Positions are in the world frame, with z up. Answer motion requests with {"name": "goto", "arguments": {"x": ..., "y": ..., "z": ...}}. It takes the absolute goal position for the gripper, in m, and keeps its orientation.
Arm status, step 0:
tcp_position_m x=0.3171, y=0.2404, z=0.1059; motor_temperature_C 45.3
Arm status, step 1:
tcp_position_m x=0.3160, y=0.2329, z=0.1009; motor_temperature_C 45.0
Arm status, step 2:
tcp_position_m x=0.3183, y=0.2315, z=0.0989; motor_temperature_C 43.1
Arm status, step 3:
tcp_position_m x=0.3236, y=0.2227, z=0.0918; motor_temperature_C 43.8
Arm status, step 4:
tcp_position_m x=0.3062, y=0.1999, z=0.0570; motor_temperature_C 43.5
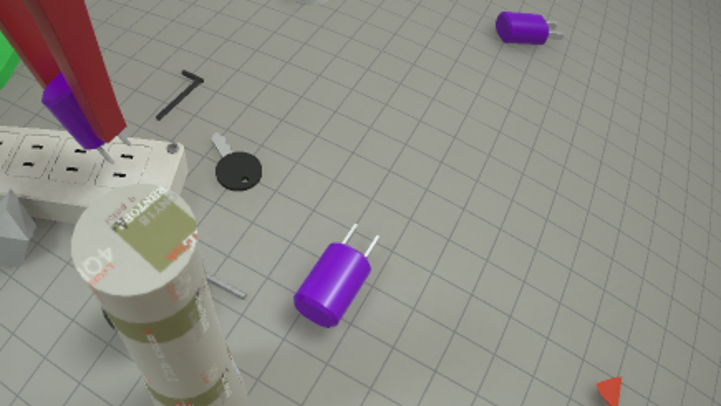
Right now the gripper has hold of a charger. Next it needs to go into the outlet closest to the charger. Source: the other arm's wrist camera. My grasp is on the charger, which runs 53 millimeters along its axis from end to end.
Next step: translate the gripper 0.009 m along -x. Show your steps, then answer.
Now at x=0.3062, y=0.1999, z=0.0570
Move by x=-0.0090, y=0.0000, z=0.0000
x: 0.3062 - 0.0090 = 0.2972
y: 0.1999 + 0.0000 = 0.1999
z: 0.0570 + 0.0000 = 0.0570
So: {"name": "goto", "arguments": {"x": 0.2972, "y": 0.1999, "z": 0.0570}}
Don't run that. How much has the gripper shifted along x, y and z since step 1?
x=-0.0098, y=-0.0330, z=-0.0439
